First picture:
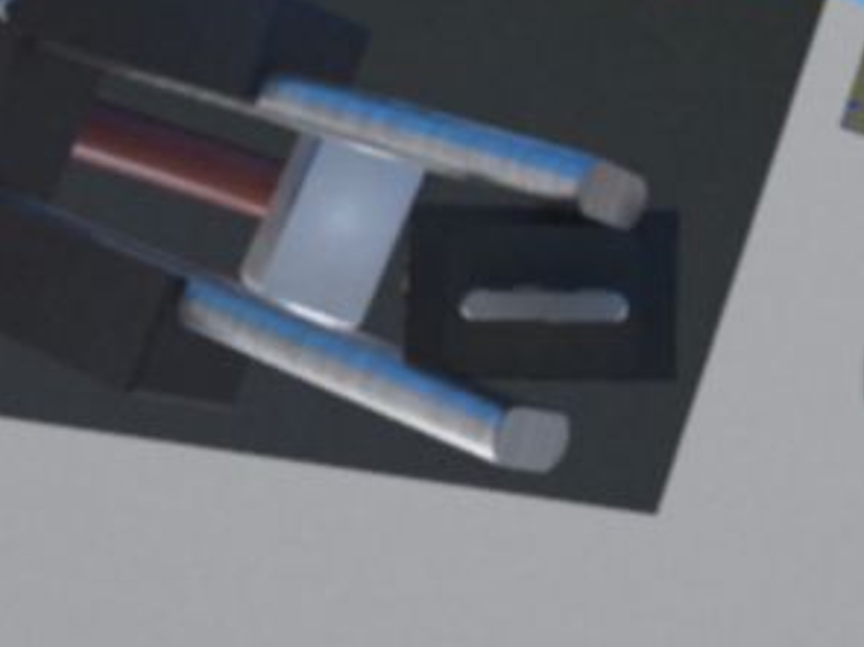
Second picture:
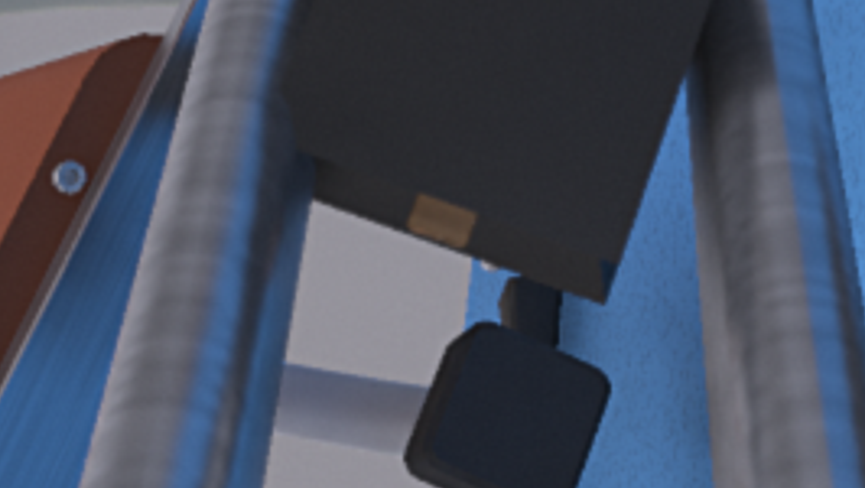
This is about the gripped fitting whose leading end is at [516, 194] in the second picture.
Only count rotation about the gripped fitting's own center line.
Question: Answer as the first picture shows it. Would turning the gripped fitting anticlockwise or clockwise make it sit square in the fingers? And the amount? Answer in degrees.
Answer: 17.0° clockwise
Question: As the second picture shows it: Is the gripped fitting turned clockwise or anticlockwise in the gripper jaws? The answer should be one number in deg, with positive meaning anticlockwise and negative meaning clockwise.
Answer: -17.0
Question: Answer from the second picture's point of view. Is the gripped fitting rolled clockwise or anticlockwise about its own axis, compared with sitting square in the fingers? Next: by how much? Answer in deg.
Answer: 17.0° clockwise
